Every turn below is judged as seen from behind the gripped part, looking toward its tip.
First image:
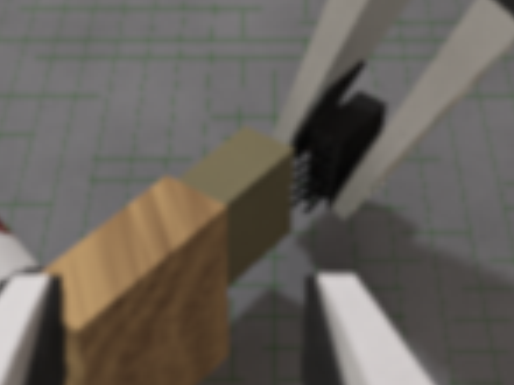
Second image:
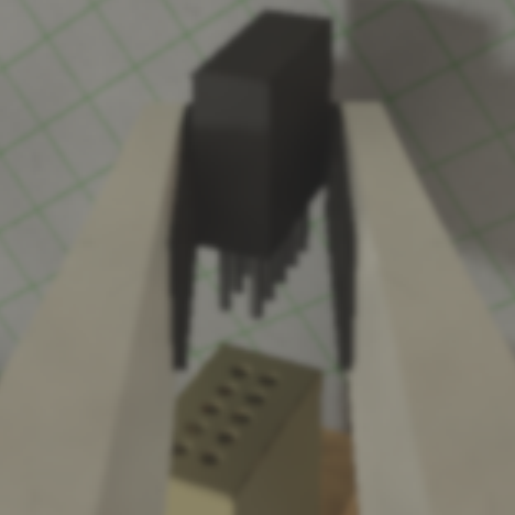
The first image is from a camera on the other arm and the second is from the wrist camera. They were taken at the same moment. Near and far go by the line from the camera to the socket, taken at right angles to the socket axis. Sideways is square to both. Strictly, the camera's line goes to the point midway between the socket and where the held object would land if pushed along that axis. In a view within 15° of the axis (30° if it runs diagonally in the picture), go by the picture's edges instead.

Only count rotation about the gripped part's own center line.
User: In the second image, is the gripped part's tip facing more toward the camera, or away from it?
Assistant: Away
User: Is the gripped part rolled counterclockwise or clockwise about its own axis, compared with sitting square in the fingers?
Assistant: Clockwise
